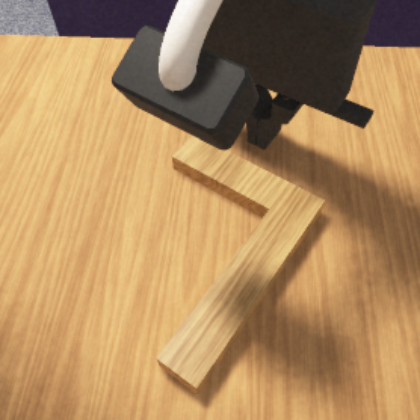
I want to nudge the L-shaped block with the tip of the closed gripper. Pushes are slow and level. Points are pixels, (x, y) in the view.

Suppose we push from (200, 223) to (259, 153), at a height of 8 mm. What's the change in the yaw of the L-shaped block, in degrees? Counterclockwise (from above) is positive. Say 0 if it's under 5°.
-16
